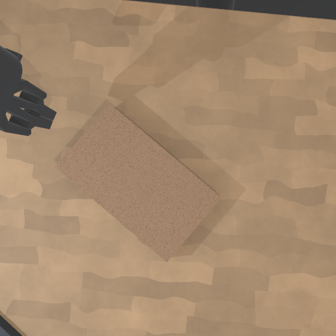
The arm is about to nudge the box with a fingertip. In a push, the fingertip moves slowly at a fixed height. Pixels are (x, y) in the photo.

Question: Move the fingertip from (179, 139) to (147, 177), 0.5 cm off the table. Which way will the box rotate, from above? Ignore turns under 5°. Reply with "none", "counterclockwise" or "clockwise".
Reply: none
